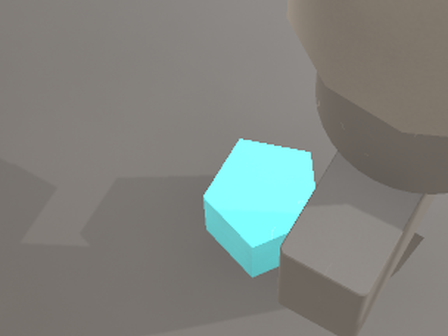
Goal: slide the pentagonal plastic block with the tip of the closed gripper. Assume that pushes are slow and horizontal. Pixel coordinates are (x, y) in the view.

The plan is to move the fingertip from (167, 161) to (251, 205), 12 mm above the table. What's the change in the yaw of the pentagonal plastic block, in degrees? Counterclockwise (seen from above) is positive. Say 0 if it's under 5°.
0
